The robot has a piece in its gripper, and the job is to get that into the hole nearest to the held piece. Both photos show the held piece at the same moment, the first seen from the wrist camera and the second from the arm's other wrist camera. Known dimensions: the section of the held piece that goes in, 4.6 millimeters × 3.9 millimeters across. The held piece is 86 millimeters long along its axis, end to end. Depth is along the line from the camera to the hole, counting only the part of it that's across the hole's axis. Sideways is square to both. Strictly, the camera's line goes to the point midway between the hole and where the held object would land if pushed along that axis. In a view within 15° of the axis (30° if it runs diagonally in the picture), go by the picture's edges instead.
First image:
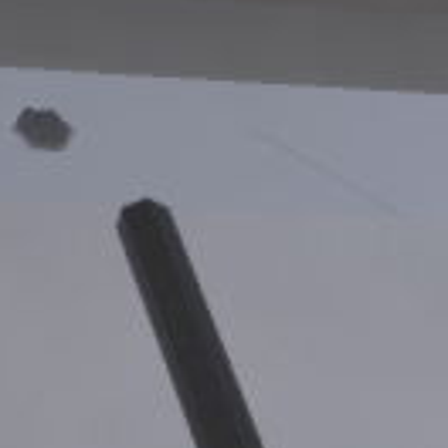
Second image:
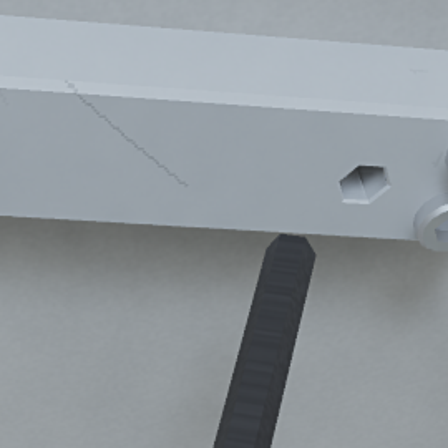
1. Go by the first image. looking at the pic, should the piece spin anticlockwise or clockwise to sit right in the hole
clockwise
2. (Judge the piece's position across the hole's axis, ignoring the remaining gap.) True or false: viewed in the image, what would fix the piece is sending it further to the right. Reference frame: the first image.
False
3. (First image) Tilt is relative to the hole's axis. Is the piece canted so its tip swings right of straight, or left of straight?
Left
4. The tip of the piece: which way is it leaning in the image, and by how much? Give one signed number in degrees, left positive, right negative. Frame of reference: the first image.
20°
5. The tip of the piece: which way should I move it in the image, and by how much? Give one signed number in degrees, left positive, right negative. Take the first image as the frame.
-20°
